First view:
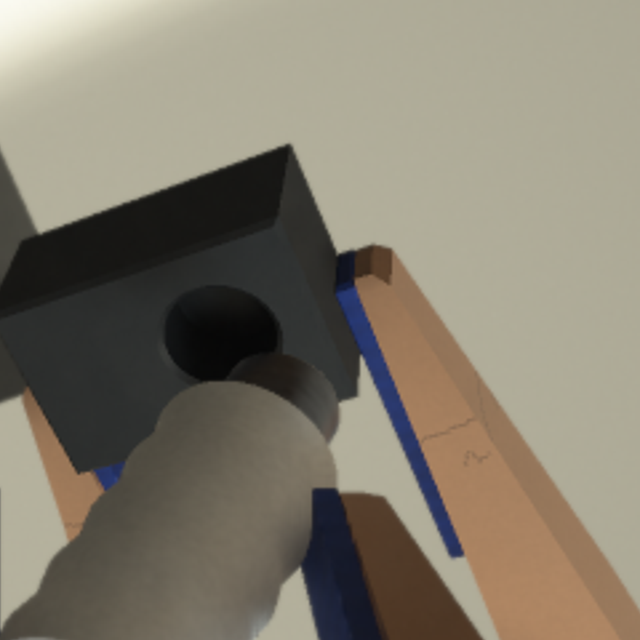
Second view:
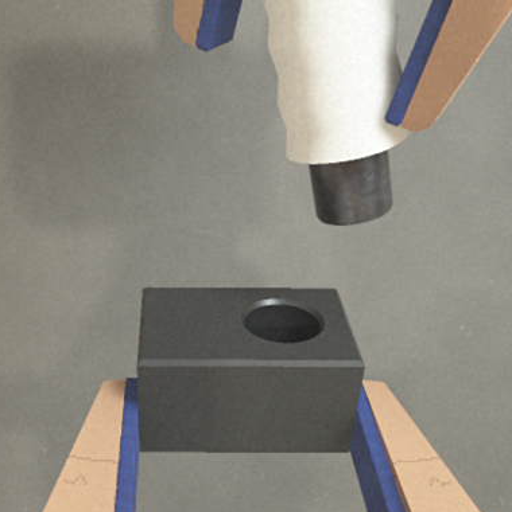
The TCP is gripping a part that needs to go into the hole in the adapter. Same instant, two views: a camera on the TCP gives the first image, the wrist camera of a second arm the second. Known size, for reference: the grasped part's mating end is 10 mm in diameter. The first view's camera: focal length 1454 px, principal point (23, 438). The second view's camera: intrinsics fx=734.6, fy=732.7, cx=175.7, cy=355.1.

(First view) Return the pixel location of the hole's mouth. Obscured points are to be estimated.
(219, 340)
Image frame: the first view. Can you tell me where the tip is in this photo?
(283, 402)
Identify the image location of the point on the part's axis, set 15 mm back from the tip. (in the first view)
(216, 506)
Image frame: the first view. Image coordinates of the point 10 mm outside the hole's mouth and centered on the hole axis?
(206, 399)
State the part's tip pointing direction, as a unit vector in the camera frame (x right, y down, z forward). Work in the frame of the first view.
[0.46, -0.54, 0.70]
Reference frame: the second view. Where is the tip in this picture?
(354, 211)
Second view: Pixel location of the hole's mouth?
(282, 320)
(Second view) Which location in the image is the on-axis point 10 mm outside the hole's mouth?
(289, 257)
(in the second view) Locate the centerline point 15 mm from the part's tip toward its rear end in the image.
(339, 96)
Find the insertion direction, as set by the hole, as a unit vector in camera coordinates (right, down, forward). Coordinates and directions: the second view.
[-0.01, 0.82, 0.57]
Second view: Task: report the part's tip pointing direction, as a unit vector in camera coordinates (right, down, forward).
[0.23, 0.85, 0.47]
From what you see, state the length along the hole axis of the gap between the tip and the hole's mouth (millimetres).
16.2
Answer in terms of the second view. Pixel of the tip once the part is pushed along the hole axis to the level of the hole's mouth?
(338, 315)
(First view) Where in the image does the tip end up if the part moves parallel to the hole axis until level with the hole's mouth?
(296, 302)
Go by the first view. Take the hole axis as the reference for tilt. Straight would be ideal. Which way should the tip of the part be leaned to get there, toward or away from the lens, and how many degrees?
Away from the lens, 2°
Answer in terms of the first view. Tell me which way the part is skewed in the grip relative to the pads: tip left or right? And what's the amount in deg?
28° right
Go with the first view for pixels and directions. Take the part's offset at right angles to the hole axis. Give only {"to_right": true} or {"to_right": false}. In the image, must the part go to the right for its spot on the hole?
{"to_right": false}
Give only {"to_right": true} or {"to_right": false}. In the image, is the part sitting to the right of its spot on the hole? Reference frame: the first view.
{"to_right": true}
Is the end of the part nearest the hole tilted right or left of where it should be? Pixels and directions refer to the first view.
right
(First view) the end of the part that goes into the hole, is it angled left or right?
right
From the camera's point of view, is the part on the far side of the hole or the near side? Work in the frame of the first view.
The near side
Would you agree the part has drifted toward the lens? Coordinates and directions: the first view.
Yes
